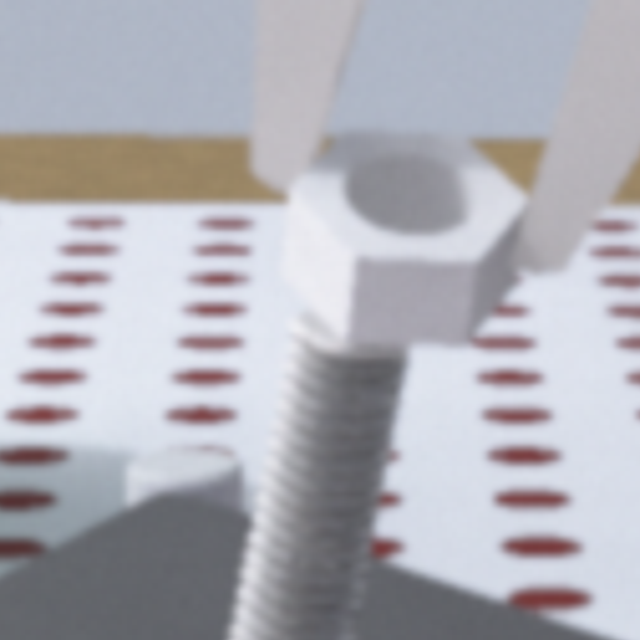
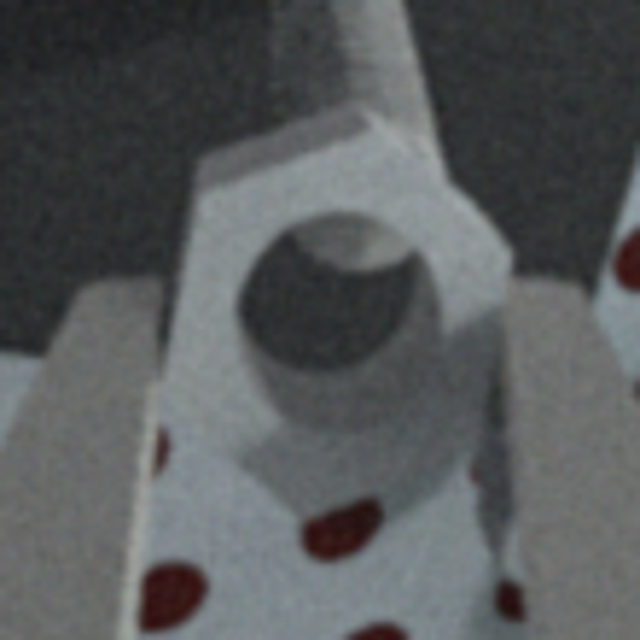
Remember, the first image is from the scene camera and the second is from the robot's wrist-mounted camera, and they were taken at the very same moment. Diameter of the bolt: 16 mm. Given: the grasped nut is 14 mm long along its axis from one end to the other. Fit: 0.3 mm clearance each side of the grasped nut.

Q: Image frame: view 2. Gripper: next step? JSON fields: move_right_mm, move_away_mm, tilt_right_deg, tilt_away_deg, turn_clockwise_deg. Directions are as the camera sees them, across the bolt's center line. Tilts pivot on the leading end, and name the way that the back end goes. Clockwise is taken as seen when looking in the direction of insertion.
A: {"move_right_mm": 4.5, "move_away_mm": -1.8, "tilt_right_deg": -4, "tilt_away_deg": 21, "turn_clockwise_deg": 0}
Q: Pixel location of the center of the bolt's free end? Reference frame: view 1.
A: [353, 328]
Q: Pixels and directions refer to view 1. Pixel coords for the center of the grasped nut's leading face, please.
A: [400, 281]
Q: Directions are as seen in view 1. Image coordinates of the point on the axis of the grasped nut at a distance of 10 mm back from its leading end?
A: [407, 218]
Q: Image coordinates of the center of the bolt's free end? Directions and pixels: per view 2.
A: [364, 199]
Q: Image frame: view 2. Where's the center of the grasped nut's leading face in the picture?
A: [323, 271]
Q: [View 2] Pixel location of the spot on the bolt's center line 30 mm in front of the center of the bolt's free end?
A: [405, 453]
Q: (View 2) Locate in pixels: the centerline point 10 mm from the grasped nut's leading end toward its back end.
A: [334, 307]
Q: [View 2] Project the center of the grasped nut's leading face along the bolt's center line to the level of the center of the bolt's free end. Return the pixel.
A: [318, 223]
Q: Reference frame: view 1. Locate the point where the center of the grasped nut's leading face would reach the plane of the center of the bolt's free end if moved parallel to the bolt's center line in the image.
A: [389, 331]
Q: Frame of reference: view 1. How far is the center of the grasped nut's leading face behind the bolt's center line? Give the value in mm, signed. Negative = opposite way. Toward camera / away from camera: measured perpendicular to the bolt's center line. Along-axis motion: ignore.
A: 1.8
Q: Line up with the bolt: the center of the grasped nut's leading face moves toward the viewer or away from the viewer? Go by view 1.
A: Toward
